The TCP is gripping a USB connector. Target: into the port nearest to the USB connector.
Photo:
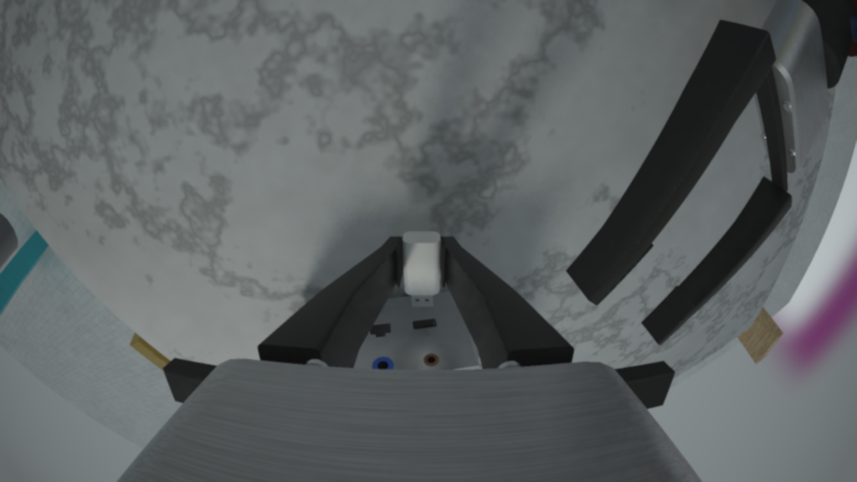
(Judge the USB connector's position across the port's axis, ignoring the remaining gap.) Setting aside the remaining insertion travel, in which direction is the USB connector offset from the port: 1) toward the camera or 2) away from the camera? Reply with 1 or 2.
2
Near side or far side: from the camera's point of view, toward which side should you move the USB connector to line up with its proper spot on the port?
Near side
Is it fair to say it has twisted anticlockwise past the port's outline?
No
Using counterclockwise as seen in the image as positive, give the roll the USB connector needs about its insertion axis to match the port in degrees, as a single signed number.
8
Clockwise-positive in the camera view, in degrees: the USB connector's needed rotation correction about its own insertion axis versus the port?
-8°
